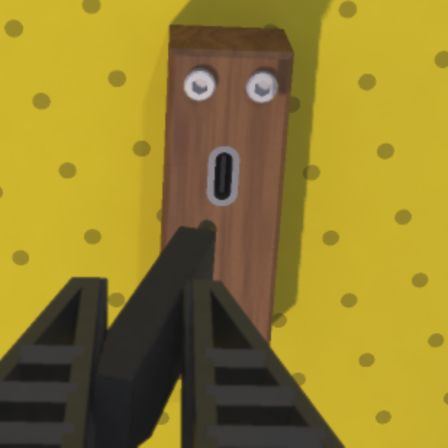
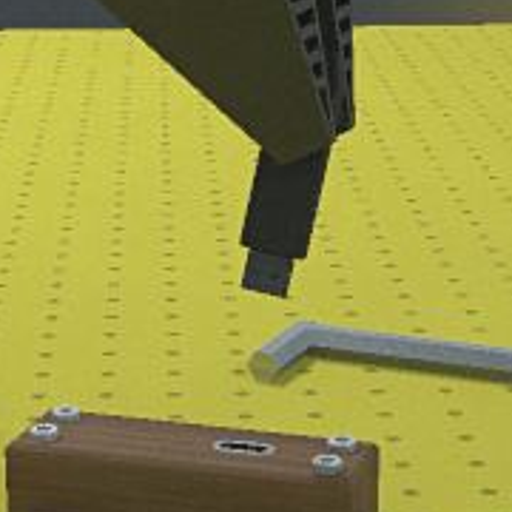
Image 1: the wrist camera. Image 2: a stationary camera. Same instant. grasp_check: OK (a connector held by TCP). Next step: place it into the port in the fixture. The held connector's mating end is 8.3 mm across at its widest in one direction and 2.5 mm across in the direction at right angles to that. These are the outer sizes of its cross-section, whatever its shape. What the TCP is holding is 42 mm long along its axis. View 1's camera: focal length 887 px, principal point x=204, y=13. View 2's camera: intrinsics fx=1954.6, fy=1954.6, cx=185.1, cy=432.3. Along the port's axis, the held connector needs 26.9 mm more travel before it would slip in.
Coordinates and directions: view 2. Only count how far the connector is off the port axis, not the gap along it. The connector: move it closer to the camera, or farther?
Closer
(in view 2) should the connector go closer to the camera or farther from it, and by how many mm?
closer to the camera, 3.2 mm
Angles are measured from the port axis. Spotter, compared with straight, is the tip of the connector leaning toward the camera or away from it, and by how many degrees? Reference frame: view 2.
Toward the camera, 12°
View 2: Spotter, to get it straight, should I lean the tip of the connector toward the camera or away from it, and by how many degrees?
Away from the camera, 12°
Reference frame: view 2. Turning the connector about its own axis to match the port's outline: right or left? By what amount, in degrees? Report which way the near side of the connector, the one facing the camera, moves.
0°
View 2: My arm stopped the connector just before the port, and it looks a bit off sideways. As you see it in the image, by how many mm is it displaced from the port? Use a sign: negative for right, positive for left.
-3.3 mm
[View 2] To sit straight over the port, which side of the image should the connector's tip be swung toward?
Right
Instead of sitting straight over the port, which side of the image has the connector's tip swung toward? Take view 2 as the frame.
Left
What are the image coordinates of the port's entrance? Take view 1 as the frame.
x=223, y=176
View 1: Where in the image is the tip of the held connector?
x=206, y=248
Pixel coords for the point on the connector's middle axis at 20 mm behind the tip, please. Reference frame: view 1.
x=170, y=311
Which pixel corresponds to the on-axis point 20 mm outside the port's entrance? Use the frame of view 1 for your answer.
x=231, y=237
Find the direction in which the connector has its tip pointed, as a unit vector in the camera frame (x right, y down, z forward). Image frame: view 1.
[0.21, -0.10, 0.97]
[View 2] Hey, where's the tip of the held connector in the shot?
x=263, y=293
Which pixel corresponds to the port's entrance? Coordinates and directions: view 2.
x=243, y=447
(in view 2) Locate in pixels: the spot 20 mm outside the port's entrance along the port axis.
x=244, y=337
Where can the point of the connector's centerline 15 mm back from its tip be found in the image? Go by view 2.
x=282, y=206
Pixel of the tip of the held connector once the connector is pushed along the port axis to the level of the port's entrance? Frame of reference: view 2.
x=262, y=440
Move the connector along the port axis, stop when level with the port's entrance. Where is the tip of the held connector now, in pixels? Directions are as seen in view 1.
x=199, y=163
